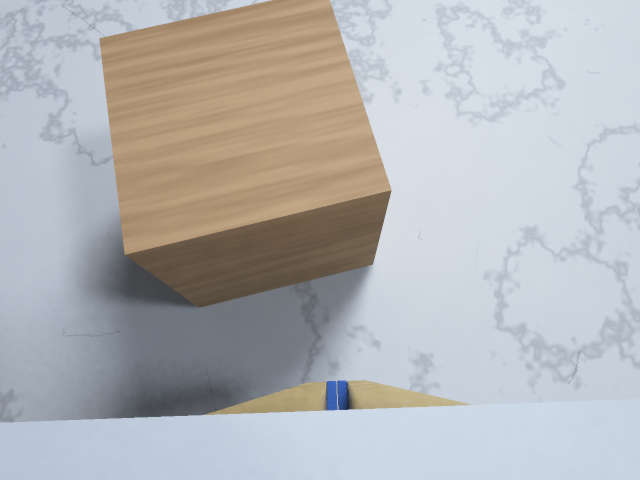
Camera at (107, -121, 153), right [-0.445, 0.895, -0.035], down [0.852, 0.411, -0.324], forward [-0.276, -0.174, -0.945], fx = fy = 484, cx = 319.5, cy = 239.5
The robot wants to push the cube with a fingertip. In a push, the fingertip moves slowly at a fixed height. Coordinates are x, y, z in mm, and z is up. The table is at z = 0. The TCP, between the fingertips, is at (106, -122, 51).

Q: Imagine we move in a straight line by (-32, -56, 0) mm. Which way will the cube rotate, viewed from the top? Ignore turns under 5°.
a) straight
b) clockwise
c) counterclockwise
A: b
